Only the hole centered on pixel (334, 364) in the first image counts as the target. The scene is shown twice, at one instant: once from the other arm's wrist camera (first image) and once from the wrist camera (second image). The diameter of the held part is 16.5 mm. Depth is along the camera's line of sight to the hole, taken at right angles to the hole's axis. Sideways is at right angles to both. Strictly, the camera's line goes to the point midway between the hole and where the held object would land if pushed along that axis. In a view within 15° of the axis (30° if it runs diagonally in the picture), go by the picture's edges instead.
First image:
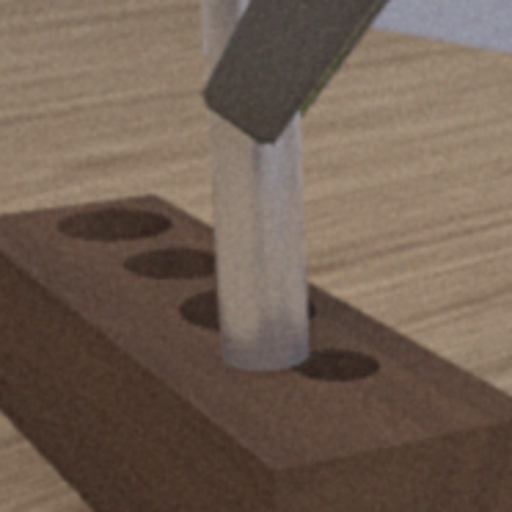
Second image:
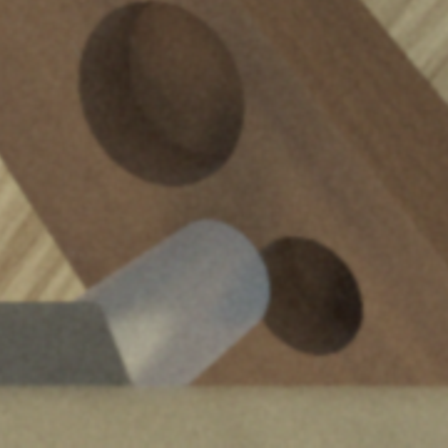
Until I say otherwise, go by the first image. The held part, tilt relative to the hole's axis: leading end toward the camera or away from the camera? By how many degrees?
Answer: Toward, 1°
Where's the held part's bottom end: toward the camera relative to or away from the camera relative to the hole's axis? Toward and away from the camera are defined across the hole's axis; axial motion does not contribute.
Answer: Away
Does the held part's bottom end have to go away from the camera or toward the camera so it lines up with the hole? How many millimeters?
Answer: Toward, 2.8 mm
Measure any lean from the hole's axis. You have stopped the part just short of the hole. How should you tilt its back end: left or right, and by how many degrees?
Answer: Right, 3°
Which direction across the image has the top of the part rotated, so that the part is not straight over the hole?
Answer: Left
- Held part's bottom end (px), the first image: (265, 355)
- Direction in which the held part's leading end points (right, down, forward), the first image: [0.06, 0.94, 0.33]
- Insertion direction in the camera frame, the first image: [0.01, 0.94, 0.35]
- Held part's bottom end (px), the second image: (217, 276)
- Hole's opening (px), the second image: (305, 295)
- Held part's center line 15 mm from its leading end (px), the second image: (168, 313)
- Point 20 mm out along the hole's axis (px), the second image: (253, 353)
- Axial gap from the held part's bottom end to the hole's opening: 0.6 mm
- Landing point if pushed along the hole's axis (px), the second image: (218, 275)
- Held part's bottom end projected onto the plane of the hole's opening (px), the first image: (265, 358)
